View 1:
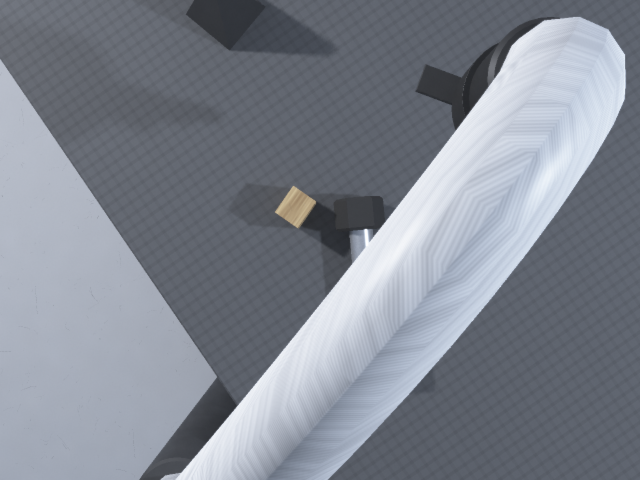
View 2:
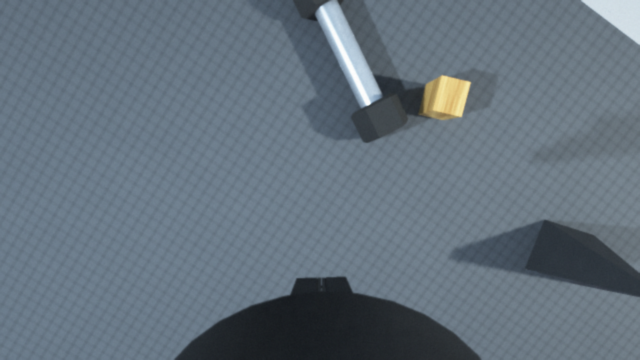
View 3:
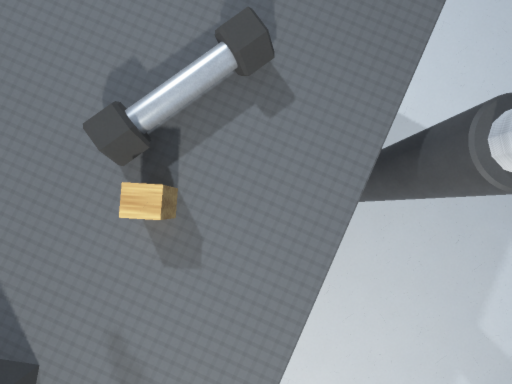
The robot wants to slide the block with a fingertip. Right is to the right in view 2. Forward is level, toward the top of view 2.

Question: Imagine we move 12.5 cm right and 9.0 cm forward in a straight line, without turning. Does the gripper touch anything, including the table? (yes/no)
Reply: no
